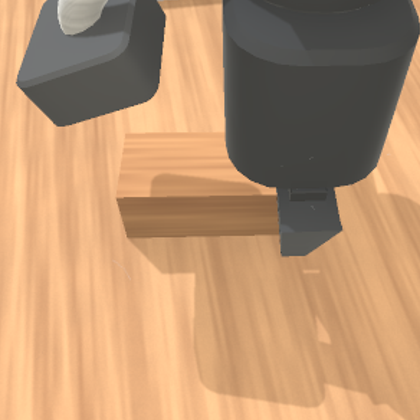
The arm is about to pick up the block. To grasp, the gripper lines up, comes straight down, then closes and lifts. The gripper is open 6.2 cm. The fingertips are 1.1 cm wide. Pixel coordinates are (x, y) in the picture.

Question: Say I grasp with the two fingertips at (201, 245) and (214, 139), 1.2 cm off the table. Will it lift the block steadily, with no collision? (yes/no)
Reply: yes
